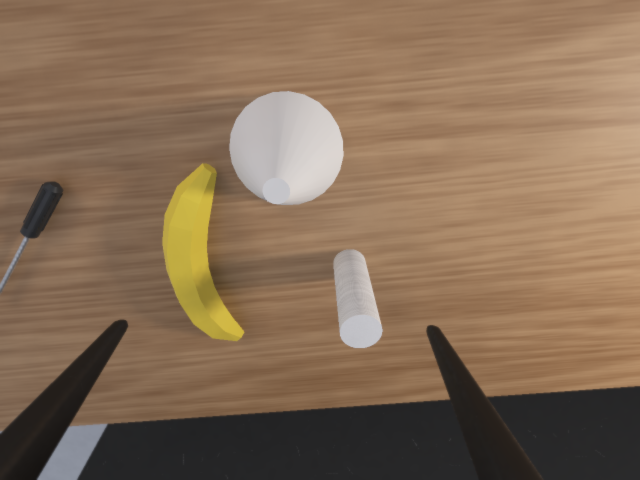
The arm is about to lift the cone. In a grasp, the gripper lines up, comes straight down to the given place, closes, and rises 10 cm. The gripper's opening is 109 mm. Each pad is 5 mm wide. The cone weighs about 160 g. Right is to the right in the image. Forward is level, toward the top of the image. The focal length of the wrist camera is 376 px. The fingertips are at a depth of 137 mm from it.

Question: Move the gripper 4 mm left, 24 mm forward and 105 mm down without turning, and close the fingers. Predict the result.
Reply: It's held firmly, and lifts cleanly.

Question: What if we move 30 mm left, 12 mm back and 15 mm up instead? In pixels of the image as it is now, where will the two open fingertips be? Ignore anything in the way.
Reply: (27, 382) and (347, 386)

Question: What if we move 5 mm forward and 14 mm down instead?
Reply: (140, 290) and (418, 296)

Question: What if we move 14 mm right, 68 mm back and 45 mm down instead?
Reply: (217, 369) and (413, 371)

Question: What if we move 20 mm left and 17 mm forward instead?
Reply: (57, 285) and (375, 292)
